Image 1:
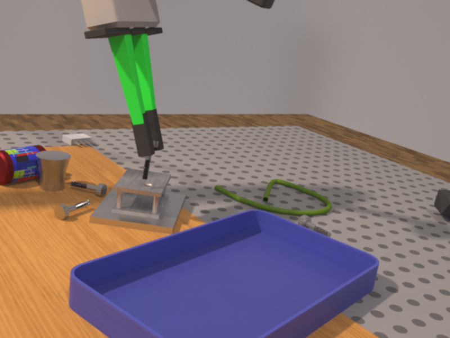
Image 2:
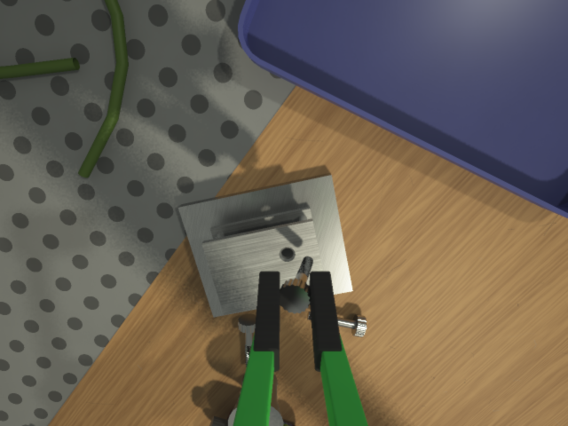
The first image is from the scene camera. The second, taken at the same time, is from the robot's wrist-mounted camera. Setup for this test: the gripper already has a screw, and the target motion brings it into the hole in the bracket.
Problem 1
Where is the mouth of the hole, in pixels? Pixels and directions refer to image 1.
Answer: [148, 185]
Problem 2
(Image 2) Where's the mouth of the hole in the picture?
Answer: [287, 254]
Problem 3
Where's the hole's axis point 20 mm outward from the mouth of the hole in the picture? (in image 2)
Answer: [287, 270]
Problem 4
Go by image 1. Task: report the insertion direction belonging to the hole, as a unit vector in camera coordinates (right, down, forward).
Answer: [-0.13, 0.95, 0.28]
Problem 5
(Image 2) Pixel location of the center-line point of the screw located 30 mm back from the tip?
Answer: [297, 288]
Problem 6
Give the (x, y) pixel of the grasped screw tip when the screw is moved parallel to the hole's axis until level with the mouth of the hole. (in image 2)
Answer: [307, 253]
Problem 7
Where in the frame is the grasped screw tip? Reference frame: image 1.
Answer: [144, 179]
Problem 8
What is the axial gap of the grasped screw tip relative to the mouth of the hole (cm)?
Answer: 0.9 cm
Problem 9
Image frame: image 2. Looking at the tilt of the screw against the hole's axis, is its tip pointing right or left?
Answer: Right
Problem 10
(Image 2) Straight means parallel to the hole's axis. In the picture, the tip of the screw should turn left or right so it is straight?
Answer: left
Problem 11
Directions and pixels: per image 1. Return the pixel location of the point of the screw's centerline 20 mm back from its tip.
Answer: [147, 159]
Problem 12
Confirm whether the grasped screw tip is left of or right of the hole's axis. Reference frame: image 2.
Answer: Right
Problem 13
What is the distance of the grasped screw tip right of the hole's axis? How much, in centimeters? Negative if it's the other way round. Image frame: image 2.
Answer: +1.1
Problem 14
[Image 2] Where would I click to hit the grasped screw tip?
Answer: [308, 260]
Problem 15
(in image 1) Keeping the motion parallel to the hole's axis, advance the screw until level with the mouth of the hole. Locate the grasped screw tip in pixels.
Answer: [143, 188]
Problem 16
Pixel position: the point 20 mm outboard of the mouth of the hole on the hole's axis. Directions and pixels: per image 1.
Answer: [149, 166]
